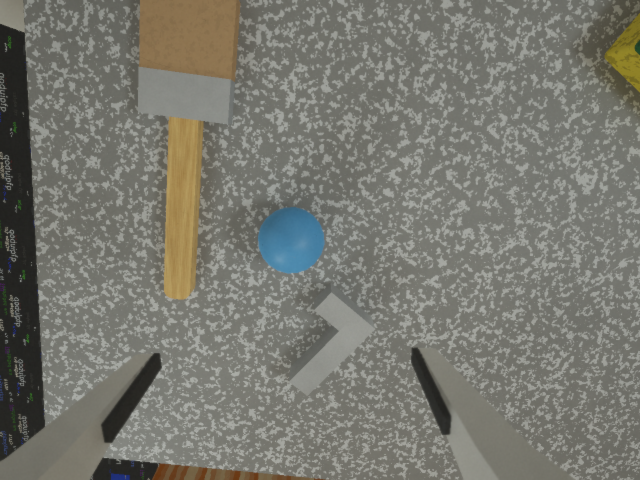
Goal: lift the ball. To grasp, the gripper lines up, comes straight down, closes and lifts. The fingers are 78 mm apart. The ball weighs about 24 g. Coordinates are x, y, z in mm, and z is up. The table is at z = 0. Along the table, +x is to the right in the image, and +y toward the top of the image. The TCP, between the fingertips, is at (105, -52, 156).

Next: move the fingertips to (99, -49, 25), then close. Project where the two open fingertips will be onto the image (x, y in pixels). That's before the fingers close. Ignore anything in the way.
(229, 241) and (352, 239)

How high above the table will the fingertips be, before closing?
25 mm

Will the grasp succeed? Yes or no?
Yes
